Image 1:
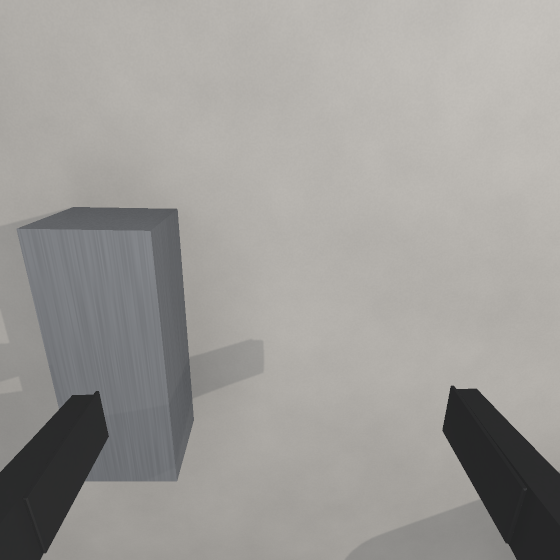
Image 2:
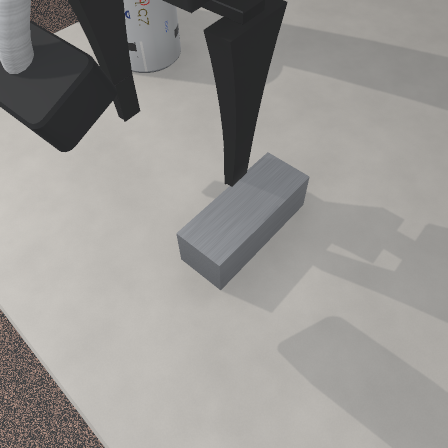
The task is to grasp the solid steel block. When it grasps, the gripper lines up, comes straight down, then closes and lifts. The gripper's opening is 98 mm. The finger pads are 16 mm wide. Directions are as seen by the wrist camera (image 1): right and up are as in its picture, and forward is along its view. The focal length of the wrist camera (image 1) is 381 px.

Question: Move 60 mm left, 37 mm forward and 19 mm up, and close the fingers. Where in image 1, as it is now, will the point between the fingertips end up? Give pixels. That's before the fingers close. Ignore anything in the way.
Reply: (120, 328)

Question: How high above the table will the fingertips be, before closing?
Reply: 18 mm

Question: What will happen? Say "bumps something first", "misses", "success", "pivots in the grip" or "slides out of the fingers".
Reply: success
